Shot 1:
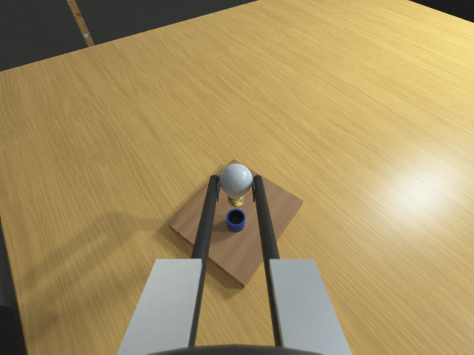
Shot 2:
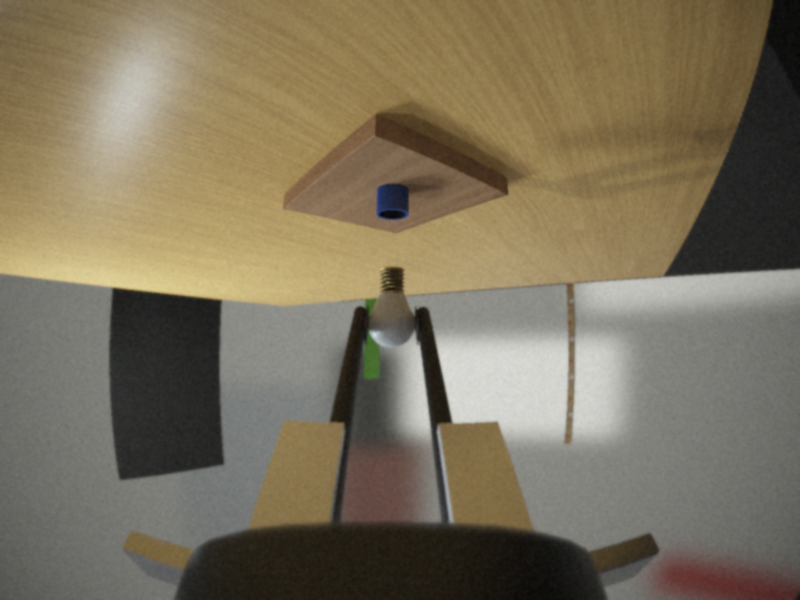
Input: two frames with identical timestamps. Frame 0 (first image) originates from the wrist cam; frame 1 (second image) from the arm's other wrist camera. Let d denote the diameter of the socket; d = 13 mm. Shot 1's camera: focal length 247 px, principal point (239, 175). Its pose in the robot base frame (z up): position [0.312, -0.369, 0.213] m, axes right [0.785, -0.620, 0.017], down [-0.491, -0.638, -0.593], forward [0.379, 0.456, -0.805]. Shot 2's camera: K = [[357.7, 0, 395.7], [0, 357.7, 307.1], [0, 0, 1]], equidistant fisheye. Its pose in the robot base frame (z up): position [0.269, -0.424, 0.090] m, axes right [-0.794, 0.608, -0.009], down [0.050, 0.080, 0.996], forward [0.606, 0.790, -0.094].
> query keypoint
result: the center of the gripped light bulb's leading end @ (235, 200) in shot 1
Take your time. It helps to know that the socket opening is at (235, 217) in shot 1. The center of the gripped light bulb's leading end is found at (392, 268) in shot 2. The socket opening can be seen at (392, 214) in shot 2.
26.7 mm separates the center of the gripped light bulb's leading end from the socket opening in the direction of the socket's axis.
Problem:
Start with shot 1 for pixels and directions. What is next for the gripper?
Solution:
It's lined up and straight, so slide it straight in.

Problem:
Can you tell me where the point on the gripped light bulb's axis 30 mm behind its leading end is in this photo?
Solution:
(236, 176)

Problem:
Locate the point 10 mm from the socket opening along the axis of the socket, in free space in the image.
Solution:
(235, 211)

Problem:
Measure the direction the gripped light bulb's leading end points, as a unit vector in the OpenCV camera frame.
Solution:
[-0.02, 0.59, 0.81]

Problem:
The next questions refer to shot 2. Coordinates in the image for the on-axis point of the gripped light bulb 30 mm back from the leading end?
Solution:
(391, 333)

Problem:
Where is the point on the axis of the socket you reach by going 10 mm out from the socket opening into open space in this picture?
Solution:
(392, 234)

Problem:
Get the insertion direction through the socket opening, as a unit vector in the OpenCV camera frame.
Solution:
[0.01, -1.00, 0.09]

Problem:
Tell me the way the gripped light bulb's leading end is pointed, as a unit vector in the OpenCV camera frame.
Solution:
[0.01, -1.00, 0.09]

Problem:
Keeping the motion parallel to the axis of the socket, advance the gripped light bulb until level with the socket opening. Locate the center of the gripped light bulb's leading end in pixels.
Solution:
(392, 214)

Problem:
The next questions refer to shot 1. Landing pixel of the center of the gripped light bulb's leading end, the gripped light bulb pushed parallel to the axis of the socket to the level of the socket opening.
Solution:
(235, 217)

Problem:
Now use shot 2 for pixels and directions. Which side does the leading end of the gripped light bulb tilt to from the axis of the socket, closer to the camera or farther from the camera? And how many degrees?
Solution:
0°

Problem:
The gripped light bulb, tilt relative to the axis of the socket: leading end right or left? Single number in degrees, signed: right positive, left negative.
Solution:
0
